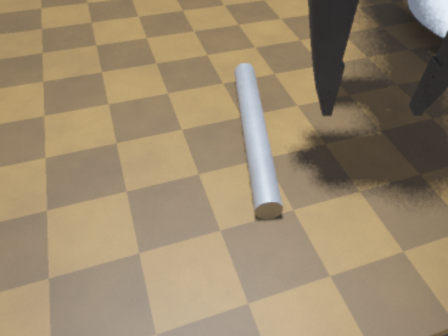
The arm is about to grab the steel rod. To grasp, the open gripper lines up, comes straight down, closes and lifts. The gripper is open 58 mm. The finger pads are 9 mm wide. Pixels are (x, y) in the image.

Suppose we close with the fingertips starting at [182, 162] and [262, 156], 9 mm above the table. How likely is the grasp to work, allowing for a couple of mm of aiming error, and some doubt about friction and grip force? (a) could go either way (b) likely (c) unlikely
c
